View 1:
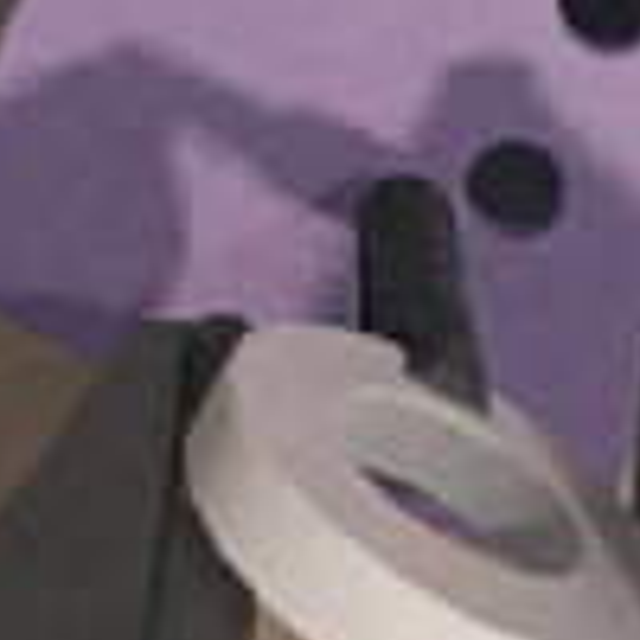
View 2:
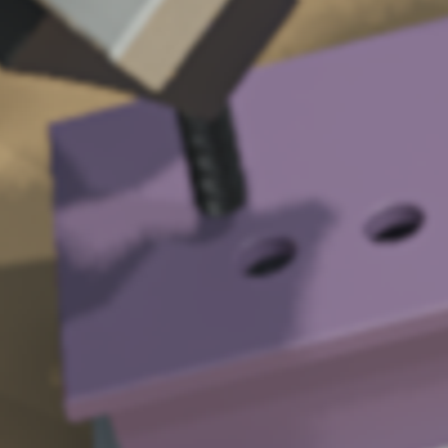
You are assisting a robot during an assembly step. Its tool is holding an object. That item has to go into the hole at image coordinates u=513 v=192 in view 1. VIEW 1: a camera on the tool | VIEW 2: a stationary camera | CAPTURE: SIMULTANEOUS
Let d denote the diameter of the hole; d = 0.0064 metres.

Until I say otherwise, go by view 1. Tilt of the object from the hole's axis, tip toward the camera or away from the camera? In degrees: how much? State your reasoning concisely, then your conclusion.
If it were straight, the object would be seen about 24° from end-on
It's seen about 19° from end-on
Its rear end leans 24 - 19 = 5° toward the camera, so its tip points away from the camera
Answer: Away, 5°

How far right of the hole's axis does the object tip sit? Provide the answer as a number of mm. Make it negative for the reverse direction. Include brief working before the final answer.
Tip at (404, 219), hole at (513, 192)
Gap along the axis ≈ 3.6 mm
Pushed straight in, it lands at (405, 195)
Its miss has a component of 107.1 px left
Scale that way ≈ 16.0 px/mm
Offset = 107.1 / 16.0 = 6.7 mm
Answer: -6.7

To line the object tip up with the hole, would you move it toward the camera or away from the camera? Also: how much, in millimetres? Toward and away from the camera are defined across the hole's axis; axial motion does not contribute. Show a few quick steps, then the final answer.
View 1: tip at (404, 219), hole at (513, 192)
View 2: tip at (221, 200), hole at (265, 255)
Let g be the gap along the axis, d the offset away from view 1's camera, and s the offset to the right in view 1
s ≈ -6.7 mm
In view 1 it looks 1.0 mm out along the axis: 0.39 g + 0.92 d + 0.07 s = 1.0
In view 2 it looks 6.6 mm out along the axis: 0.8 g - 0.22 d - 0.56 s = 6.6
Solving: g = 3.6 mm, d = 0.1 mm
Answer: Toward, 0.1 mm

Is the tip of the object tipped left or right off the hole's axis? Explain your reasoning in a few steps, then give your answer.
Tip at (404, 219)
30 mm back along its center line: (432, 462)
If it were straight, that would be at (387, 518)
The difference has a component of 46.2 px right
At about 23.12 px/mm, that's 46.2 / 23.12 = 2.0 mm
Its rear end leans asin(2.0 / 30) = 4° that way, so its tip points left
Answer: Left
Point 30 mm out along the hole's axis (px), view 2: (187, 18)
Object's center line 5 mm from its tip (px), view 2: (213, 162)
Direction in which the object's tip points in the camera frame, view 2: [0.18, 0.83, 0.52]
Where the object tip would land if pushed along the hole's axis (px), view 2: (230, 227)

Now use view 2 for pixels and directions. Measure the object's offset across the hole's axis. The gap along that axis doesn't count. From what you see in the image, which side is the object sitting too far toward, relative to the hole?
The left

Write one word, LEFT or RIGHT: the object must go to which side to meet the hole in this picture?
RIGHT
